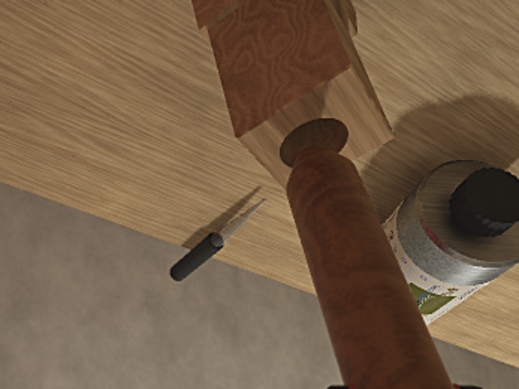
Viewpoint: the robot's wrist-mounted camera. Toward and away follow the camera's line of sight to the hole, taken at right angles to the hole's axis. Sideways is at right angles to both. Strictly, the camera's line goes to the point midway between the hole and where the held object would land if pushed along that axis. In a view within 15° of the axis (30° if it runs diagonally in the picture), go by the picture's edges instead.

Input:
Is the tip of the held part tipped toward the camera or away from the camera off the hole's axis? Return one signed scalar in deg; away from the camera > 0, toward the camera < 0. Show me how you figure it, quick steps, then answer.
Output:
Tip at [312, 159]
50 mm back along its center line: [356, 279]
If it were straight, that would be at [361, 302]
The difference has a component of 19.1 px toward the camera
At about 1.83 px/mm, that's 19.1 / 1.83 = 10.4 mm
Its rear end leans asin(10.4 / 50) = 12° that way, so its tip points away from the camera
=> 12
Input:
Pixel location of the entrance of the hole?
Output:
[313, 144]
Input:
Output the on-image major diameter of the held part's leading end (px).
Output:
37
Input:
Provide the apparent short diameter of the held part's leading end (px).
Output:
27
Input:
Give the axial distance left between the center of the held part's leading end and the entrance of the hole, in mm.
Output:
6.1
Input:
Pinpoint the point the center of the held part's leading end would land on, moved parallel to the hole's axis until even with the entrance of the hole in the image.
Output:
[307, 144]
